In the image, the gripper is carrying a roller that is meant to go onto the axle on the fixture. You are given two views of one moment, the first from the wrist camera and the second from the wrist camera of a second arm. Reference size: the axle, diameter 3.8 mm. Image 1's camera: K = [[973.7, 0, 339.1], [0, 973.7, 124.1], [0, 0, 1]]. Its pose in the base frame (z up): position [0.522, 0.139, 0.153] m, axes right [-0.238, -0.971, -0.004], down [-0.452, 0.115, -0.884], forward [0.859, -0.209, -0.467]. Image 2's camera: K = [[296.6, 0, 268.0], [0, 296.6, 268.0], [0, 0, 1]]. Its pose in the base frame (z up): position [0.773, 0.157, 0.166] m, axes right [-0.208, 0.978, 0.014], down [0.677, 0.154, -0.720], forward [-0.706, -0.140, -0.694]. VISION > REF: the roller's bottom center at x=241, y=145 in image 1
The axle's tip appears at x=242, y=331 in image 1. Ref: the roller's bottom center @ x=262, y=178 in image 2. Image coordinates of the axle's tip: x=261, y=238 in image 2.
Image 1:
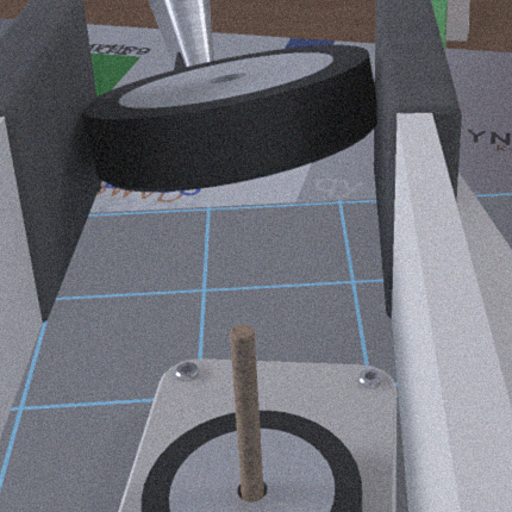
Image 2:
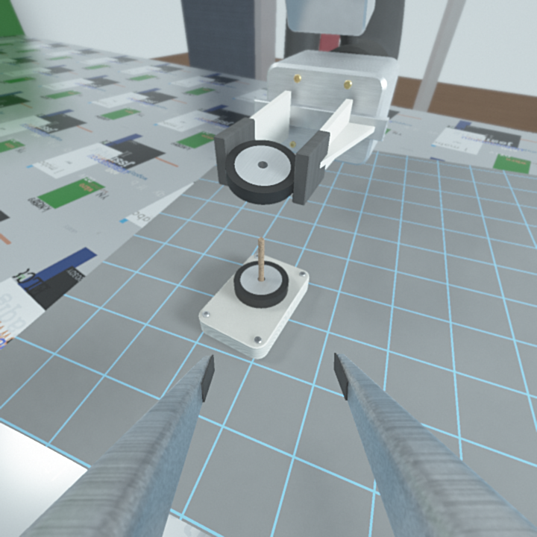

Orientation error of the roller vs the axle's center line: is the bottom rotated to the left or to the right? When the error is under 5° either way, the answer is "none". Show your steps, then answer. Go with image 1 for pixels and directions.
Bottom at x=241, y=145
10 mm back along its center line: x=225, y=71
If it were straight, that would be at x=237, y=76
The difference has a component of 11.3 px to the left
At about 7.95 px/mm, that's 11.3 / 7.95 = 1.4 mm
Its top leans asin(1.4 / 10) = 8° that way, so its bottom points to the right
Final answer: Right
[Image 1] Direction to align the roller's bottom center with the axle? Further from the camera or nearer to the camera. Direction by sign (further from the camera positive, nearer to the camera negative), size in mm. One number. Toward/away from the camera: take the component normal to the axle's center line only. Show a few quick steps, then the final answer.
Image 1: bottom at x=241, y=145, axle at x=242, y=331
Image 2: bottom at x=262, y=178, axle at x=261, y=238
Let g be the gap along the axis, d the offset away from image 1's camera, and s the offset to the right in image 1
s ≈ 1.4 mm
In image 1 it looks 23.5 mm out along the axis: 0.77 g + 0.64 d = 23.5
In image 2 it looks 31.4 mm out along the axis: 0.79 g - 0.58 d + 0.21 s = 31.4
Solving: g = 35.2 mm, d = -5.7 mm
Final answer: 5.7
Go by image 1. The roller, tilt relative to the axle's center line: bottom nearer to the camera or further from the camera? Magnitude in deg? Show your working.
If it were straight, the roller would be seen about 61° from end-on
It's seen about 77° from end-on
Its top leans 77 - 61 = 16° further from the camera, so its bottom points nearer to the camera
Final answer: Nearer, 16°
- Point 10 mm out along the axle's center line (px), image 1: x=238, y=277
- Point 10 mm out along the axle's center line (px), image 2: x=261, y=224
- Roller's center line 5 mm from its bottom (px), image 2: x=262, y=171
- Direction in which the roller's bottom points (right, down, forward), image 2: [-0.06, 0.48, 0.88]
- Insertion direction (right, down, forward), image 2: [-0.01, 0.72, 0.69]
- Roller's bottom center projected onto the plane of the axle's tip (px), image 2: x=262, y=232
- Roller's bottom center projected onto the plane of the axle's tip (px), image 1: x=253, y=355
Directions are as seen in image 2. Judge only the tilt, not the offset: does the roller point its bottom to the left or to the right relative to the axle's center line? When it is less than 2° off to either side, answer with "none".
Left
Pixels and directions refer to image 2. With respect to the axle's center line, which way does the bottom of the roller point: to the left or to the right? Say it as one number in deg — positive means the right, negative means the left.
-3
